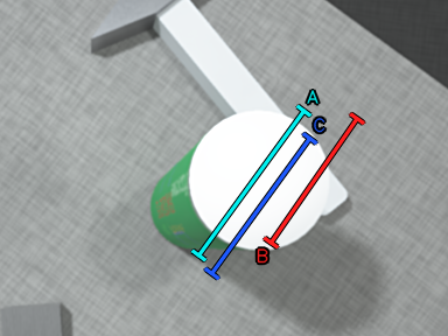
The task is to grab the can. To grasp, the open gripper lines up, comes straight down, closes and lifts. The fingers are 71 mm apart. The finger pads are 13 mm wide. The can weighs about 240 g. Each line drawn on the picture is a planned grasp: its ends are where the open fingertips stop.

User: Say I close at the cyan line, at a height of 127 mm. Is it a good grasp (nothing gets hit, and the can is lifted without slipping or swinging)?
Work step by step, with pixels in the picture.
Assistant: Open fingertips: (198, 255) and (303, 110)
Way in: clear.
The fingers overlap it by 7 mm from their tips.
Width at the pads: 52 mm
Once gripped, the pads press on it head-on.
Weight: about 240 g
Center of mass: (216, 197), 1 mm horizontally from the middle of where it's gripped
The pads can hold that.
Answer: Yes.
